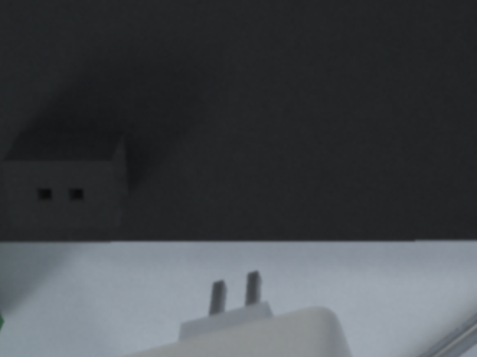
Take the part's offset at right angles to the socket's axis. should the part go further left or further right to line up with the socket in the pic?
further left

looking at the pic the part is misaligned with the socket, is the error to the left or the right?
to the right

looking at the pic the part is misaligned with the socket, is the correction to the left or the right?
to the left

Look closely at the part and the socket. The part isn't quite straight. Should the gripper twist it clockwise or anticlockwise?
clockwise

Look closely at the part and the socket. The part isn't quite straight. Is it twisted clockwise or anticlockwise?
anticlockwise

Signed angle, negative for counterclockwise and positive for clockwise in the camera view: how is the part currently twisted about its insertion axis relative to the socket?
-18°
